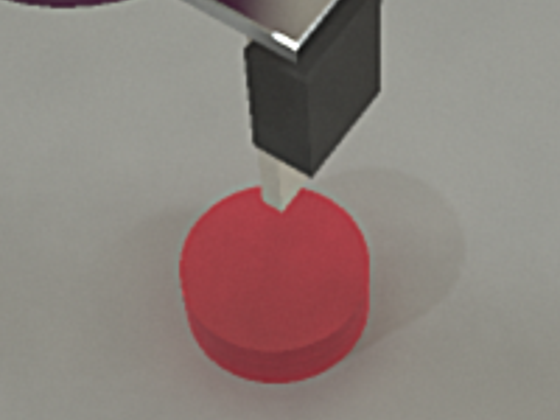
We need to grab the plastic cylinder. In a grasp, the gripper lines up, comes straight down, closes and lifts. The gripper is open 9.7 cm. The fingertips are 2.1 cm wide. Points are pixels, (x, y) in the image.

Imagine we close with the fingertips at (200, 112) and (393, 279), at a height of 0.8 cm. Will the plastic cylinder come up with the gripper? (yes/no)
no
